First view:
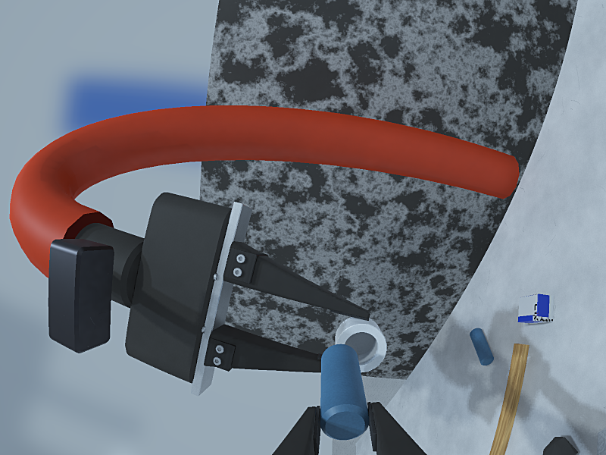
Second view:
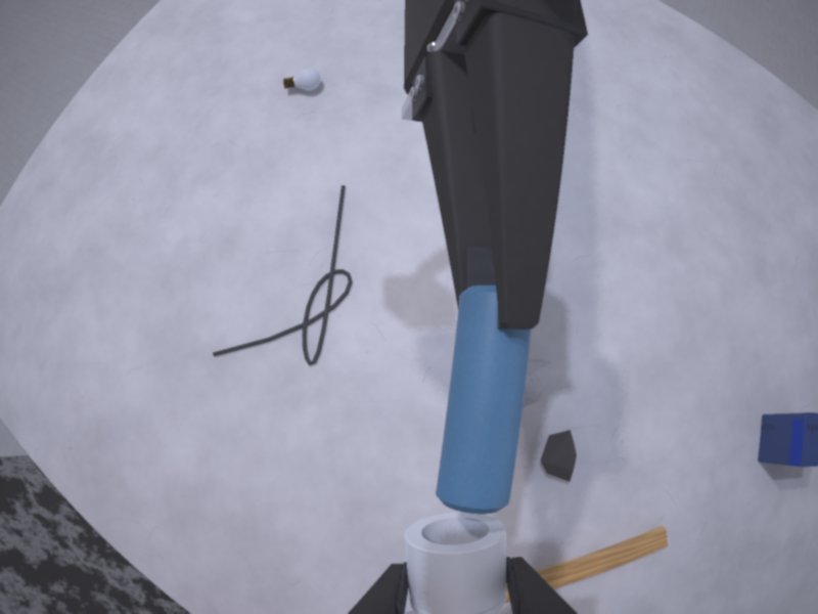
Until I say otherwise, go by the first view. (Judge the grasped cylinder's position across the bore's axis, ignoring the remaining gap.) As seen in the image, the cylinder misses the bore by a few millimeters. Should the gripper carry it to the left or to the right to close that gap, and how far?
To the right, 12.4 mm

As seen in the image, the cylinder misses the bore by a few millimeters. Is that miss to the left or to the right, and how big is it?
To the left, 12.4 mm

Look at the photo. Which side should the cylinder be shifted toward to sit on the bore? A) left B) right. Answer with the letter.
B

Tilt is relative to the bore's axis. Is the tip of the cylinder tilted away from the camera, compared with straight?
No

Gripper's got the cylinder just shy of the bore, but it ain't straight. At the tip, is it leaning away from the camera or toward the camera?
Toward
